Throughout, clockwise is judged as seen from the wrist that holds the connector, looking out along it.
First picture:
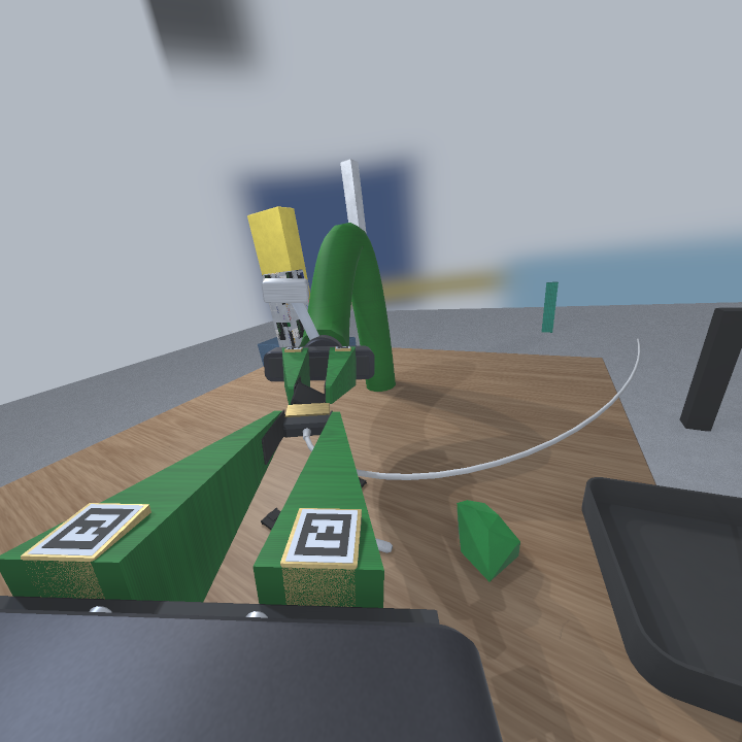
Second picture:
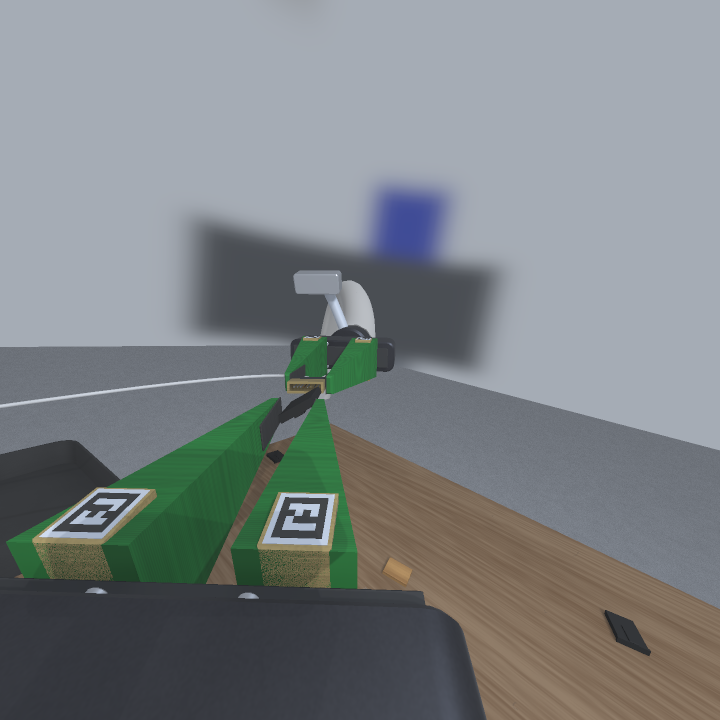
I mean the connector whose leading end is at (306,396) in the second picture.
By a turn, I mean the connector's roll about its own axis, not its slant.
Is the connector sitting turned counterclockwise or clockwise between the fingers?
counterclockwise
